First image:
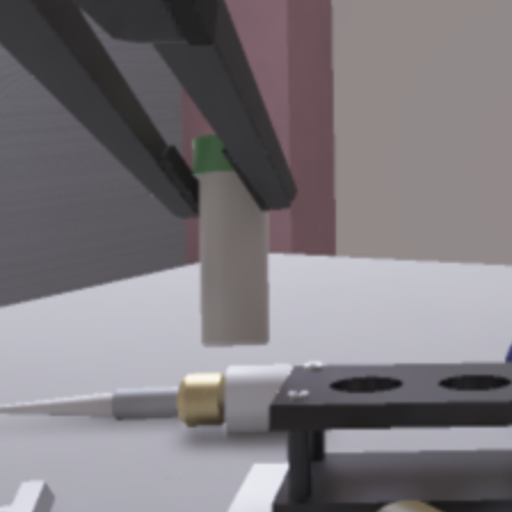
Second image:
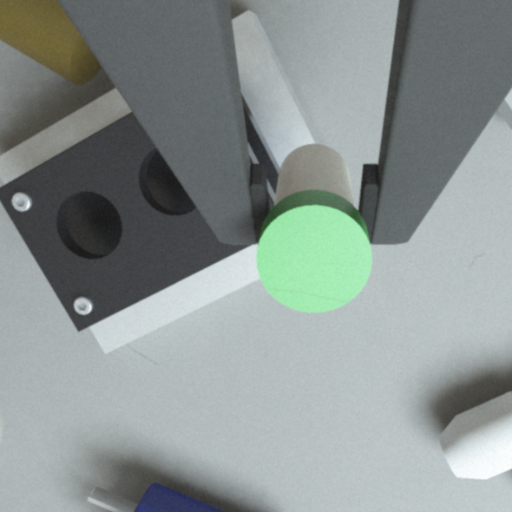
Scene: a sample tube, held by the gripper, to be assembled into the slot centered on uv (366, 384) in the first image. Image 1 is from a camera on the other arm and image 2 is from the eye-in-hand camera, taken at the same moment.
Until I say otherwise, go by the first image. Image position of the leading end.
(235, 346)

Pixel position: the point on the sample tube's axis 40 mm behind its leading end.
(233, 174)

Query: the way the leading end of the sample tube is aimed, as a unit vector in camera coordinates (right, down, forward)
[0.04, 0.99, -0.13]

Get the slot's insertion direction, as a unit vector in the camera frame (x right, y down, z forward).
[0.01, 1.00, 0.08]

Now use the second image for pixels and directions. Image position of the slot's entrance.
(172, 180)

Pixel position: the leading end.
(314, 177)

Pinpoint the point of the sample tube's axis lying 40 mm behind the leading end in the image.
(314, 242)

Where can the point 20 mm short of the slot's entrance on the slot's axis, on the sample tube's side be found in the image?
(143, 190)

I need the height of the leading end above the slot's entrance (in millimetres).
6.3 mm

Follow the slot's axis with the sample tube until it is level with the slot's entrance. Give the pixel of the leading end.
(317, 175)

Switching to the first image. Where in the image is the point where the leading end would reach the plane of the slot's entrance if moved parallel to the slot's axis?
(236, 373)

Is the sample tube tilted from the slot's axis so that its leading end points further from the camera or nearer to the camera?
nearer

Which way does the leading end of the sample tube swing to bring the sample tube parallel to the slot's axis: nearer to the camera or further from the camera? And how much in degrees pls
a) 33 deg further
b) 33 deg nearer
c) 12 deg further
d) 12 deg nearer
c

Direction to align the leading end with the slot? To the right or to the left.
right

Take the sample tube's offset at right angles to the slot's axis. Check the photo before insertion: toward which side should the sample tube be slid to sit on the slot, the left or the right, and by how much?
The right, 29.0 mm

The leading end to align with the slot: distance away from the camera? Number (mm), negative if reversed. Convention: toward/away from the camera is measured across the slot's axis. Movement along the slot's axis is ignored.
-18.0

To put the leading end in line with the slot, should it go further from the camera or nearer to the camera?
nearer

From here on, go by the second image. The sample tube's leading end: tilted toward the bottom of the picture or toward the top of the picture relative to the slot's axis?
up
